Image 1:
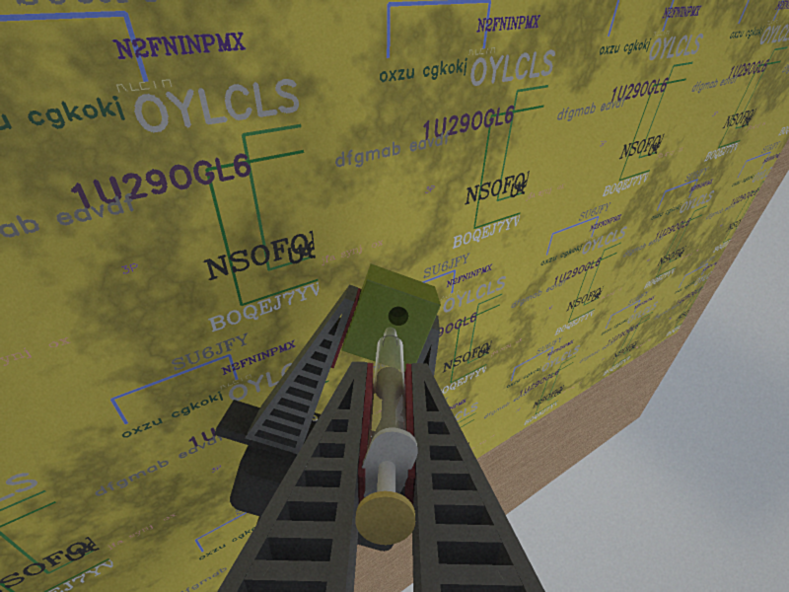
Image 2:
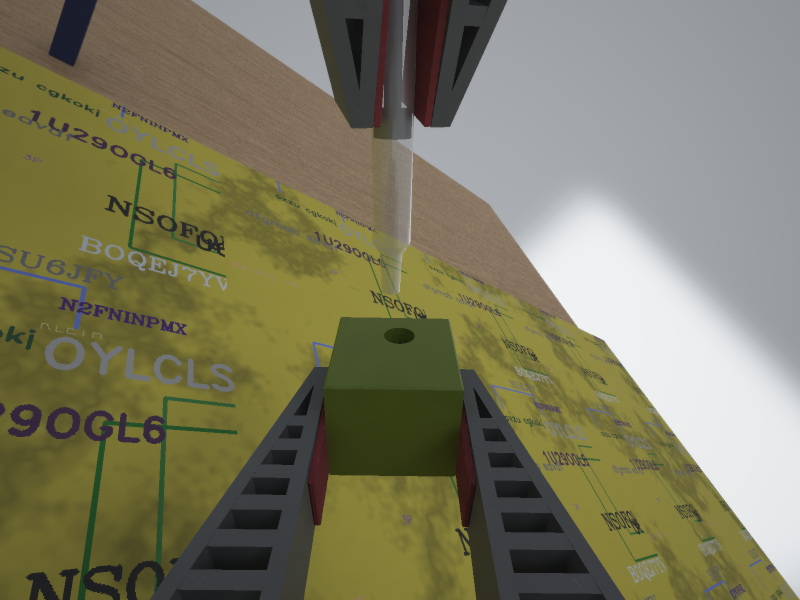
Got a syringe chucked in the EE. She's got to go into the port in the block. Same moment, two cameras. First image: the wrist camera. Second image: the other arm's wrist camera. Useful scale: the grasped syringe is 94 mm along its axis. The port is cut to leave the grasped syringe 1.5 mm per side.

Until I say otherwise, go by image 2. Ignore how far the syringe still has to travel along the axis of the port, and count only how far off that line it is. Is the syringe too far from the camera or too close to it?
Too close to the camera, by 2 mm.
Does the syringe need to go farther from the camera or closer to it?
Farther from the camera, by 2 mm.
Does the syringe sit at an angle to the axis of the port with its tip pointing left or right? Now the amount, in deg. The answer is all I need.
0°
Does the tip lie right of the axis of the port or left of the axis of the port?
Left
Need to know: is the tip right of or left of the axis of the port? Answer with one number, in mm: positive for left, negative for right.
3
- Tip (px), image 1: [390, 332]
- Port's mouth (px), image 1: [398, 316]
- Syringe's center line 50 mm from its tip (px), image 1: [388, 398]
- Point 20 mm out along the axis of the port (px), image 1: [398, 334]
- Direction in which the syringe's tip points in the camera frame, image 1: [0.00, -0.30, 0.95]
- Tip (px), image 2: [390, 290]
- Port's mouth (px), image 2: [399, 335]
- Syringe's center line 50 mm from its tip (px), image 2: [393, 79]
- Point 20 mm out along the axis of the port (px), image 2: [400, 270]
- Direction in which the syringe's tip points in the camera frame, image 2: [-0.02, 0.89, 0.45]
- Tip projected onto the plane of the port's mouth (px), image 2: [390, 339]
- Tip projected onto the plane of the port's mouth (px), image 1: [390, 319]
